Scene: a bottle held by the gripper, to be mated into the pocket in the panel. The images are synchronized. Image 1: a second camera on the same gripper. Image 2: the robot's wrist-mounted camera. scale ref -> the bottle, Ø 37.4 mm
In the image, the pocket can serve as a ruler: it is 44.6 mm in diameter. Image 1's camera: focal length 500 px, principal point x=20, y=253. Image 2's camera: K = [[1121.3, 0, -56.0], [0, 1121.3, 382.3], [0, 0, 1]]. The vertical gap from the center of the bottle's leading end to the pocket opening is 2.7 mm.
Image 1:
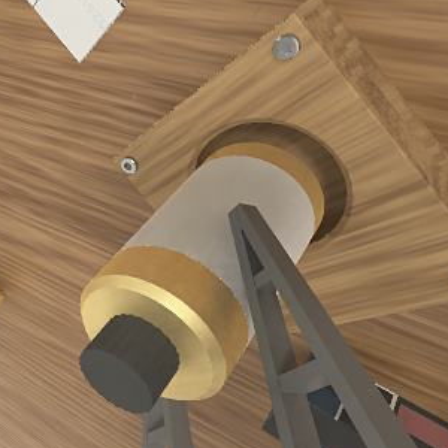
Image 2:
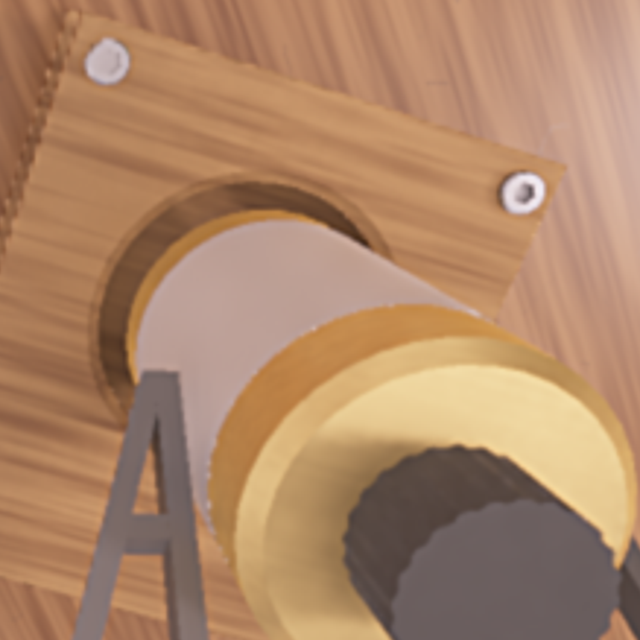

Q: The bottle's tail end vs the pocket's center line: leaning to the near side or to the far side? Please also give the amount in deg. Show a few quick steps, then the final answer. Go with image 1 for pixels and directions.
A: Leading end at x=257, y=196
50 mm back along its center line: x=179, y=296
If it were straight, that would be at x=179, y=296
The difference has a component of 0.0 px to the far side
At about 2.61 px/mm, that's 0.0 / 2.61 = 0.0 mm
Its tail end leans asin(0.0 / 50) = 0° that way
=> 0°
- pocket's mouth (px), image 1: x=261, y=192
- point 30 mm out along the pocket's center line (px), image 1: x=219, y=247
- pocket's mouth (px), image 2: x=244, y=329
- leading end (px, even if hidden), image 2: x=249, y=331
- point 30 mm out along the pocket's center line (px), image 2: x=305, y=394
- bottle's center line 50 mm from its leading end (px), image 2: x=370, y=459
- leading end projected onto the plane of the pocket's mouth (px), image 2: x=244, y=326
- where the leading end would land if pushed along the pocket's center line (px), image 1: x=260, y=191
